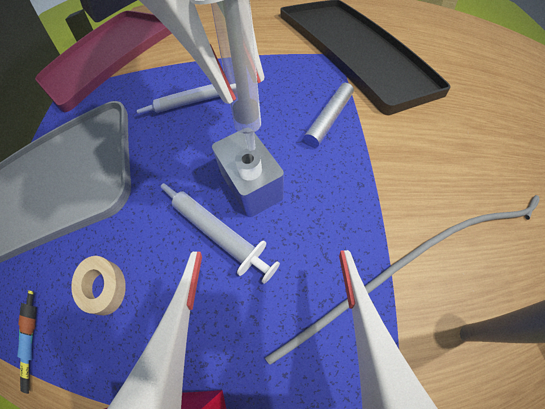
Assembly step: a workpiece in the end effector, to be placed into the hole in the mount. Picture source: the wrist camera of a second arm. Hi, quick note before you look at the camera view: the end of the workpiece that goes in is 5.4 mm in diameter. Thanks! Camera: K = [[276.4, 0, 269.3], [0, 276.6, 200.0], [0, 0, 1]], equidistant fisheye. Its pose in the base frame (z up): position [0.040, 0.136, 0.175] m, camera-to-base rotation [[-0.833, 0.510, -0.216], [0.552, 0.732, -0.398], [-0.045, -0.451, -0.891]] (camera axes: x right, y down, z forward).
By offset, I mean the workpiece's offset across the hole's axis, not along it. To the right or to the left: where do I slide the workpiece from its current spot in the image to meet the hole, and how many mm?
To the left, 3.2 mm
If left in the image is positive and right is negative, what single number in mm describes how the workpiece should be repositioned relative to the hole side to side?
+3.2 mm
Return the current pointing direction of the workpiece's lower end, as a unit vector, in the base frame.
[0.01, 0.01, -1.00]
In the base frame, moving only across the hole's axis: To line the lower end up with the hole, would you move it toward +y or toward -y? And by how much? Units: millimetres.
-y, 1.4 mm
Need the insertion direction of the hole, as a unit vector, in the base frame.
[0.00, 0.00, -1.00]
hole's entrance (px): (247, 158)
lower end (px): (251, 147)
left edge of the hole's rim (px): (241, 159)
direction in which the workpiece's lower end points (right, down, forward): [0.04, 0.47, 0.88]
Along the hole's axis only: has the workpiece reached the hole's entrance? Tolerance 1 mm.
no
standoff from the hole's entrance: 9.8 mm
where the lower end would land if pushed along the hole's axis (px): (253, 158)
